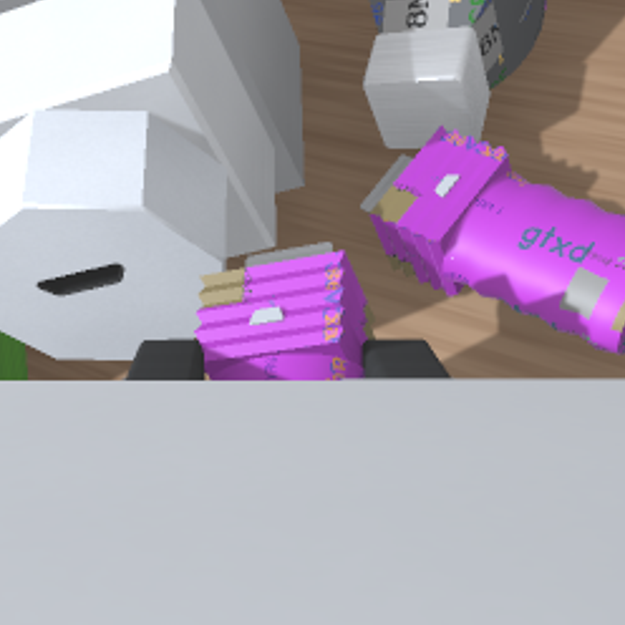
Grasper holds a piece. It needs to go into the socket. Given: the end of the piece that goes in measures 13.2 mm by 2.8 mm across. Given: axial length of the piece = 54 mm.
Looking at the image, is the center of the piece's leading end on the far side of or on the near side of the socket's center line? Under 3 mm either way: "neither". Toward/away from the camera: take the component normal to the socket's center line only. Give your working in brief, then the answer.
Tip at (291, 254), socket at (83, 281)
Gap along the axis ≈ 3.4 mm
Pushed straight in, it lands at (290, 235)
Its miss has a component of 53.9 px to the near side
Scale that way ≈ 4.01 px/mm
Offset = 53.9 / 4.01 = 13.4 mm
Final answer: near side

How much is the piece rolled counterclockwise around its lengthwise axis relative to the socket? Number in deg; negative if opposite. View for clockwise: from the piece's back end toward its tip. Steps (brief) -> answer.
Across its tip, its midline runs from (252, 261) to (331, 247)
Matched to the socket, that would run from (252, 261) to (331, 246)
So it's rolled about 1° clockwise
Final answer: -1

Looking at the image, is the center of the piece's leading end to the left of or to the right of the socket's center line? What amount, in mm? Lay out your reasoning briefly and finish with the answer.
Tip at (291, 254), socket at (83, 281)
Gap along the axis ≈ 3.4 mm
Pushed straight in, it lands at (290, 235)
Its miss has a component of 205.3 px right
Scale that way ≈ 6.54 px/mm
Offset = 205.3 / 6.54 = 31.4 mm
Final answer: right, 31.4 mm

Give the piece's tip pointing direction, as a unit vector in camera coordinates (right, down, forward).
[0.07, -0.87, 0.49]

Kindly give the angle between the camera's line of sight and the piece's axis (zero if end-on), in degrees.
52°

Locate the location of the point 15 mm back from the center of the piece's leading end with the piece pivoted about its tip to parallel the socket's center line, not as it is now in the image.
(293, 340)

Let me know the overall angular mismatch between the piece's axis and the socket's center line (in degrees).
3°

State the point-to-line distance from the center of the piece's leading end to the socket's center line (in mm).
34.2 mm
